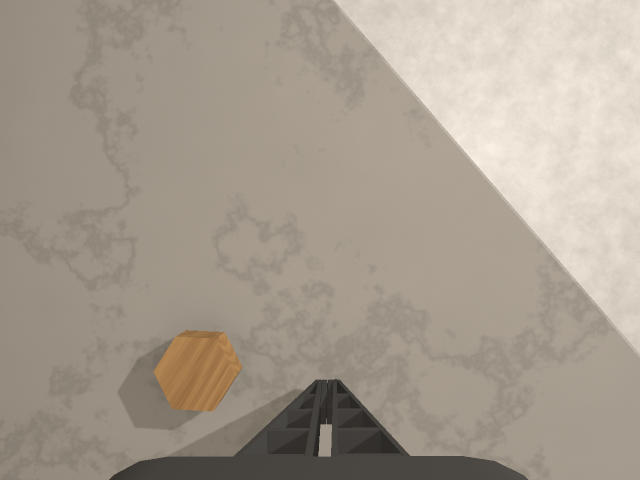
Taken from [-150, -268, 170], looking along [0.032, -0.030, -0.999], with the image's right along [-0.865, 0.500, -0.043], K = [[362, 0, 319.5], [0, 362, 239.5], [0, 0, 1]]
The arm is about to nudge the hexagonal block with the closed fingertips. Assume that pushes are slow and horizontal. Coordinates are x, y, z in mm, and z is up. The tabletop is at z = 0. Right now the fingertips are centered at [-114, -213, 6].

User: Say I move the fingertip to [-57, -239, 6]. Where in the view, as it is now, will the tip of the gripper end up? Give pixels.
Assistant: [192, 397]

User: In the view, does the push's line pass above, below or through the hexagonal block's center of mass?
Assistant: Below it

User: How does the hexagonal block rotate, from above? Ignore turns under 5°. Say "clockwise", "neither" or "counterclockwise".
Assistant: clockwise
